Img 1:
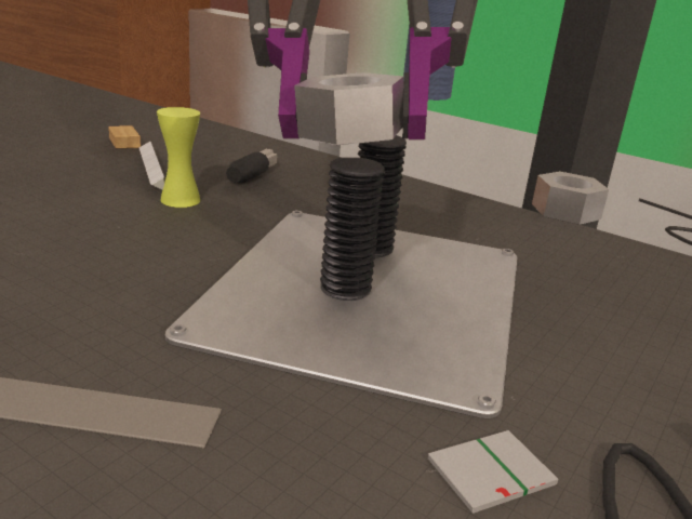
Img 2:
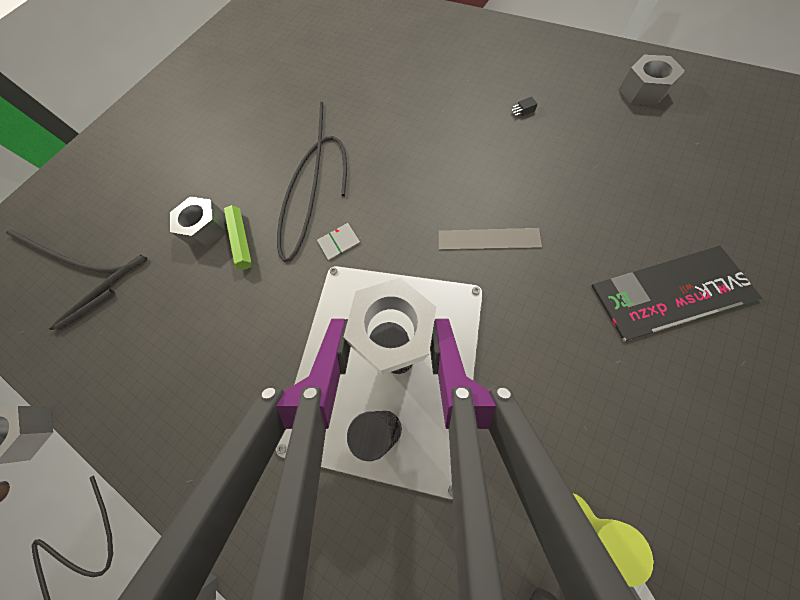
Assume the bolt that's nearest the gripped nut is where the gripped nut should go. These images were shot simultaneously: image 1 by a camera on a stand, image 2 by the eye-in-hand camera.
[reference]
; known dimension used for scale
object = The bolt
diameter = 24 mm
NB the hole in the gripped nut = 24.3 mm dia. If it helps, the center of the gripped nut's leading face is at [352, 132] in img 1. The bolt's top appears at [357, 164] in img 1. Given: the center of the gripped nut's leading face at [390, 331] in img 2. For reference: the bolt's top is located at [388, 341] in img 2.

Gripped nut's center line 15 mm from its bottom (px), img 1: [350, 94]
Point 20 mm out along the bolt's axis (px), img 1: [361, 117]
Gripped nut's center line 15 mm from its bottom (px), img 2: [391, 324]
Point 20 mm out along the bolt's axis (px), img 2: [382, 332]
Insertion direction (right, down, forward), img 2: [0.10, 0.34, 0.93]
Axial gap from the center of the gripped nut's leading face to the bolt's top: 13.9 mm
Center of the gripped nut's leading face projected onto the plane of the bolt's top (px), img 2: [394, 337]
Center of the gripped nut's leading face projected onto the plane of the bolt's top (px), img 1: [349, 165]
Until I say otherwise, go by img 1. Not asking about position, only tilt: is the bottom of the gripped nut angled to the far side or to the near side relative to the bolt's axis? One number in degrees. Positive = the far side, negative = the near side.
-1.3
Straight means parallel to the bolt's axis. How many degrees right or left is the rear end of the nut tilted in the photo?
7.5° left.
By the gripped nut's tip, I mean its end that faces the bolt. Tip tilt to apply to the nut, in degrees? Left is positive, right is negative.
+7.5°
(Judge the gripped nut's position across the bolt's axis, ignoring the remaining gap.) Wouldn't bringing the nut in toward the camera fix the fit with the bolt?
No
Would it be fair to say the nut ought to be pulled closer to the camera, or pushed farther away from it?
pushed
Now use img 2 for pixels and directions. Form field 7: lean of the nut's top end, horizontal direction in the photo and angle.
Right, 7.5°
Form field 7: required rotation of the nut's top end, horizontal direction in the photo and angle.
Left, 7.5°
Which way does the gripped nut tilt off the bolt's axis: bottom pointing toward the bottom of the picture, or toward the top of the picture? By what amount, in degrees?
1.0 degrees up
